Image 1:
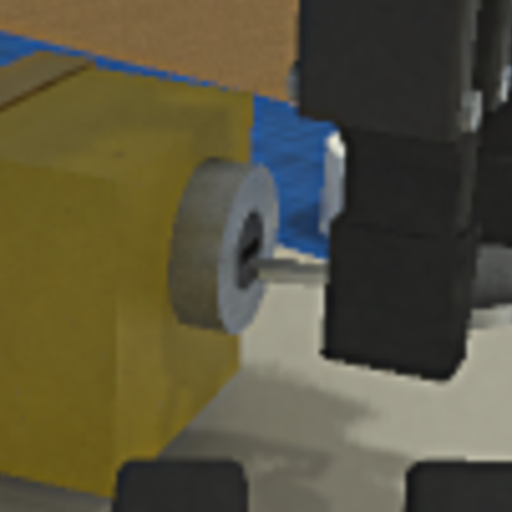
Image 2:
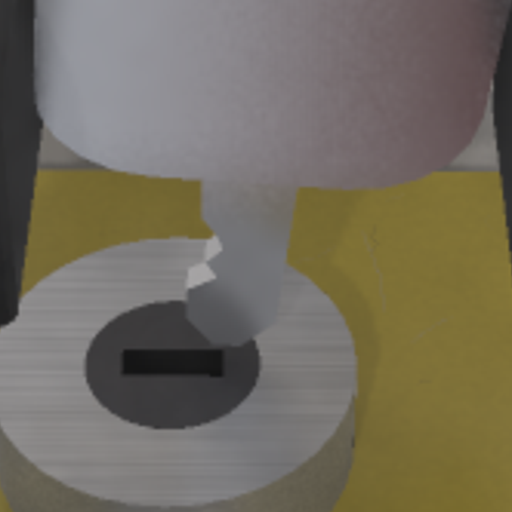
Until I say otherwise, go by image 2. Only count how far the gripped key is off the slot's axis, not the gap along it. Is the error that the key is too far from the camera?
Yes
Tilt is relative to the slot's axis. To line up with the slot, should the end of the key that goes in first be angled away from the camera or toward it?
toward
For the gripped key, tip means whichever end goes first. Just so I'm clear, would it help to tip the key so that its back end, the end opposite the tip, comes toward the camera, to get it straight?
No
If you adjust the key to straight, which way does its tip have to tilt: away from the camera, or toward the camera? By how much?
Toward the camera, 8 degrees
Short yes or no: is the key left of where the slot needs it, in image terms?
No
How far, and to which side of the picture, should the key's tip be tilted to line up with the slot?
5° to the right
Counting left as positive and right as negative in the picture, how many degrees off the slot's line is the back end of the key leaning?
-5°
